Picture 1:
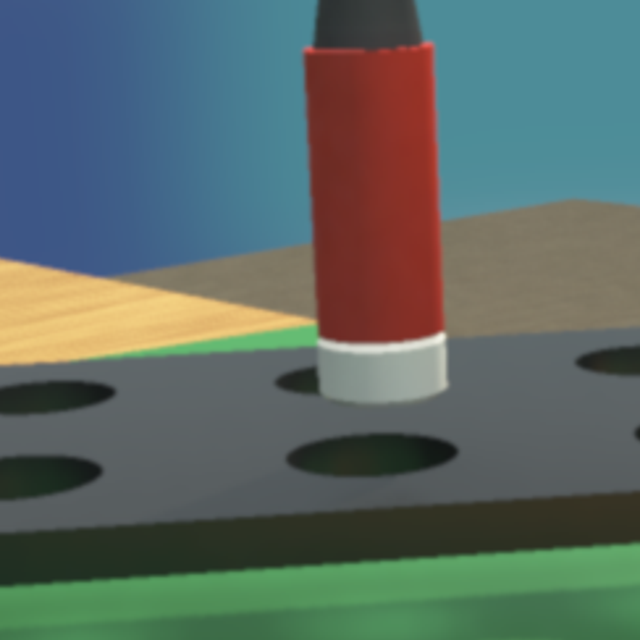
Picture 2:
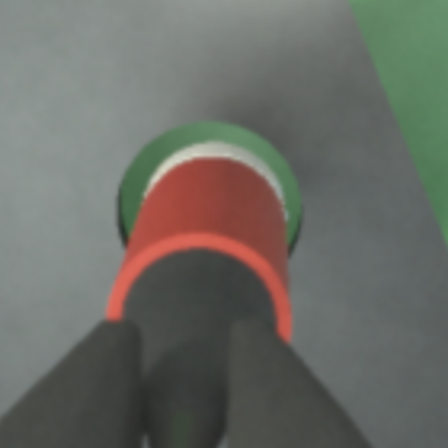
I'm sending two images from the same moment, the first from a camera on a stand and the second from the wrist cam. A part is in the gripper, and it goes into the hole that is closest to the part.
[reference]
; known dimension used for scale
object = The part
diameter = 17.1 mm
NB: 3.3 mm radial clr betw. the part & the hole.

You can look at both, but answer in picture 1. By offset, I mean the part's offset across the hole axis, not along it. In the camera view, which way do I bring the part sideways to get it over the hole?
To the left
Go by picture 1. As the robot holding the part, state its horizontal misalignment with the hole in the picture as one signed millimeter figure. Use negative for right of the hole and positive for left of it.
-1.9 mm
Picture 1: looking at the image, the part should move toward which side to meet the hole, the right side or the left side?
the left side
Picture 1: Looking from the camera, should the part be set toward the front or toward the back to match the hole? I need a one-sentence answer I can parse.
It should be set toward the back.
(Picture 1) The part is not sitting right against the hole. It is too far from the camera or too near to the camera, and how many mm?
Too near to the camera, by 1.8 mm.
